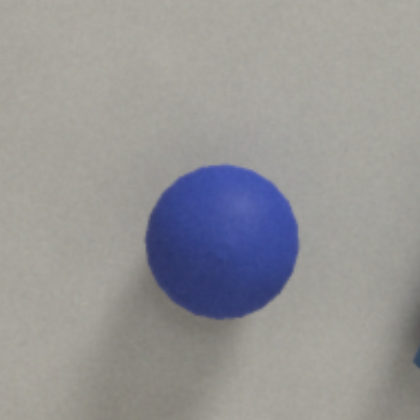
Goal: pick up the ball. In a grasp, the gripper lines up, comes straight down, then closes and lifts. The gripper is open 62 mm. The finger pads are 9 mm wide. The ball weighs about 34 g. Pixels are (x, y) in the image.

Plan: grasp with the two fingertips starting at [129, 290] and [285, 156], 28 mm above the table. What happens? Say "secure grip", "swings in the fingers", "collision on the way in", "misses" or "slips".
secure grip
